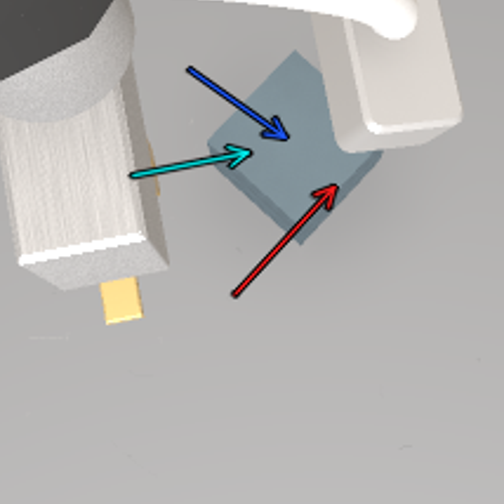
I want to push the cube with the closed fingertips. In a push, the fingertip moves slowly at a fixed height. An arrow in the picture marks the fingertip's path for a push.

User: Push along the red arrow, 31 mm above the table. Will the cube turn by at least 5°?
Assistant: Yes.
